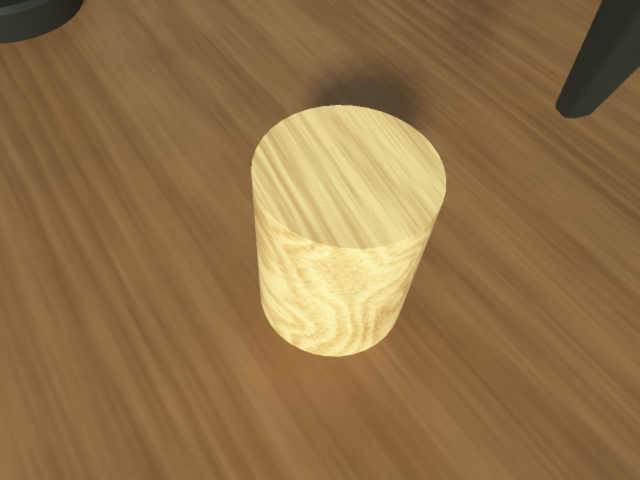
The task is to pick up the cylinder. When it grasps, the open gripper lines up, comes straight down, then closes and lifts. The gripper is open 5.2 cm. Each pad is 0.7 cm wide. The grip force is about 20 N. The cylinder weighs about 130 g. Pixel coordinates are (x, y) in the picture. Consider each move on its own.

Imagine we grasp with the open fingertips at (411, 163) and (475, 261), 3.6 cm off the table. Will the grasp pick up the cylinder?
No.

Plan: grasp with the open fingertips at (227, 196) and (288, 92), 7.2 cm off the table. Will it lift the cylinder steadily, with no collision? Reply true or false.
false
